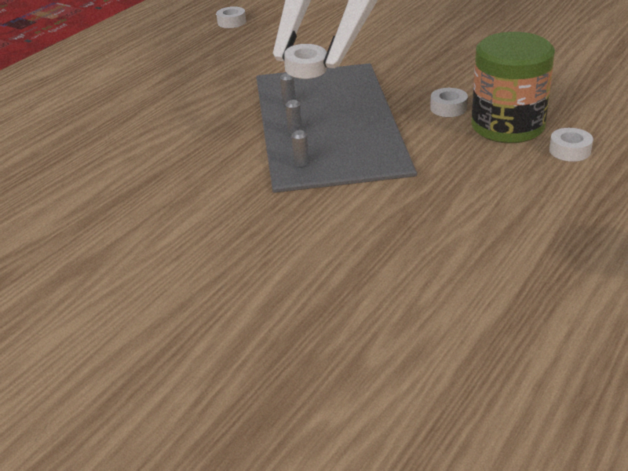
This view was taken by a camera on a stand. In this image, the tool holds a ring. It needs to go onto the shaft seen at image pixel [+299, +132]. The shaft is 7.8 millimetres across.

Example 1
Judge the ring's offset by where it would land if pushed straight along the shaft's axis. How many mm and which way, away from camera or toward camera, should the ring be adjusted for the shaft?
10.8 mm toward the camera.
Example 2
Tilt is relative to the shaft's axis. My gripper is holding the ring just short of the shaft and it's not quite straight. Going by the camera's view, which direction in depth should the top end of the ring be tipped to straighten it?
Away from the camera
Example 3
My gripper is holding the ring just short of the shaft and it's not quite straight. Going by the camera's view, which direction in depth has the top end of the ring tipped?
Toward the camera
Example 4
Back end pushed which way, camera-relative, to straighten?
Away from the camera.
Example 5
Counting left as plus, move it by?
5.6 mm
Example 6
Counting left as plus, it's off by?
-5.6 mm
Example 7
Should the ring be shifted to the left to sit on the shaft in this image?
Yes
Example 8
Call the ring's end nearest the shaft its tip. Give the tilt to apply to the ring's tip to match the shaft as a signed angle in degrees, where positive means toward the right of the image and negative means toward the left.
+3°
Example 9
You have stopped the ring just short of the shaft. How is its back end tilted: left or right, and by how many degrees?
Right, 3°
